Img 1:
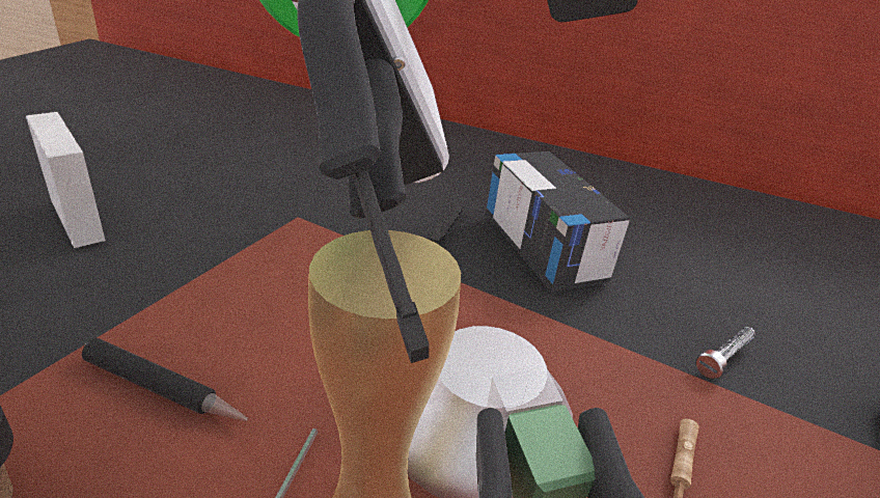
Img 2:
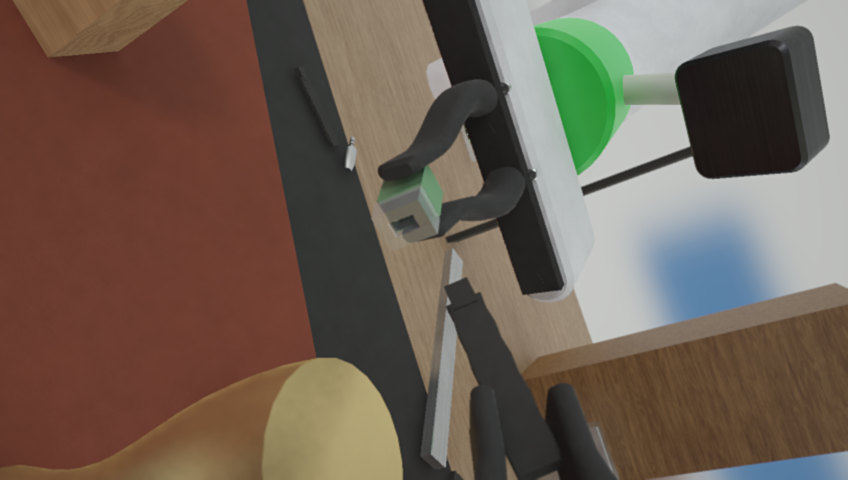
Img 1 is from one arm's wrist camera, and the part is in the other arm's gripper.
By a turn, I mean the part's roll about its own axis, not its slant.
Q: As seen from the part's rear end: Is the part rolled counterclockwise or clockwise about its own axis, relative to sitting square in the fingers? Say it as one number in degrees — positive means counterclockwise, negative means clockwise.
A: 18.2
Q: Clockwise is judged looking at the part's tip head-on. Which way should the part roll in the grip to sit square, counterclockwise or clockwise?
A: counterclockwise
